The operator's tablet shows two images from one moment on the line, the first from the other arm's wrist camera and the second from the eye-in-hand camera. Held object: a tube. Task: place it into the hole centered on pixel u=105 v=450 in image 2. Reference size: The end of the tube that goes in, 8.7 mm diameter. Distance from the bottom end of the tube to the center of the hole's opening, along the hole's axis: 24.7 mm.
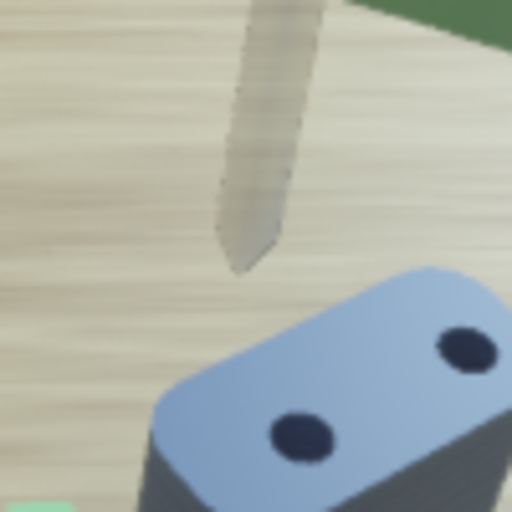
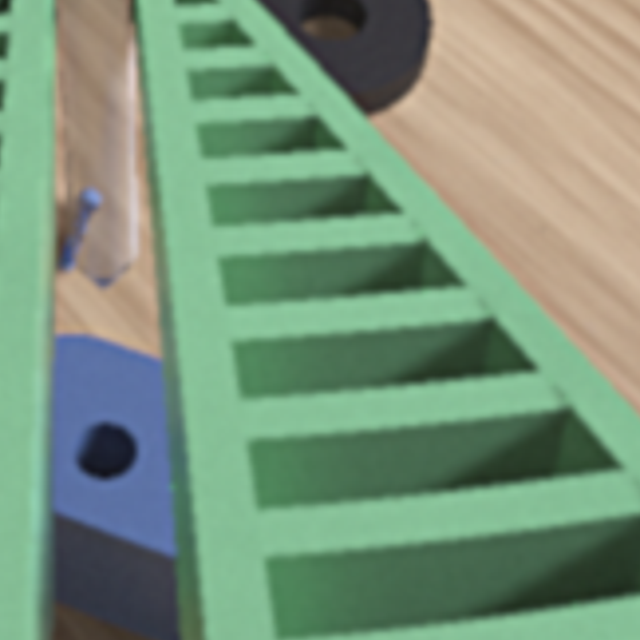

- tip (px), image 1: (239, 269)
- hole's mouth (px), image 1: (302, 437)
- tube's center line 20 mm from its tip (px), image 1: (259, 157)
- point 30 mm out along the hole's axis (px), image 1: (340, 288)
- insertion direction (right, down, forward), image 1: [0.00, 0.65, 0.76]
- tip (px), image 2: (104, 282)
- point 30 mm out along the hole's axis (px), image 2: (101, 354)
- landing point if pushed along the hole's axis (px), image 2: (107, 366)
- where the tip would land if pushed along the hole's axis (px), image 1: (215, 391)
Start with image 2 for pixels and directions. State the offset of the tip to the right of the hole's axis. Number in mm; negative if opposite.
+0.8
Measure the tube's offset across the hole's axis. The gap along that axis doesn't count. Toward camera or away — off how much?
14.4 mm away from the camera.
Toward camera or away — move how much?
14.4 mm toward the camera.
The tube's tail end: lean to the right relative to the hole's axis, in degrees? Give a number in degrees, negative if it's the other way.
0.0
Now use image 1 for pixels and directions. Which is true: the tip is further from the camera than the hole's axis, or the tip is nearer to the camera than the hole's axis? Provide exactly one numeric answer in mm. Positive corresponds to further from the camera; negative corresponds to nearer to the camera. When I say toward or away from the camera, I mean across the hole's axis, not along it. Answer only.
+4.8
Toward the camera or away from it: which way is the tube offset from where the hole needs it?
Away
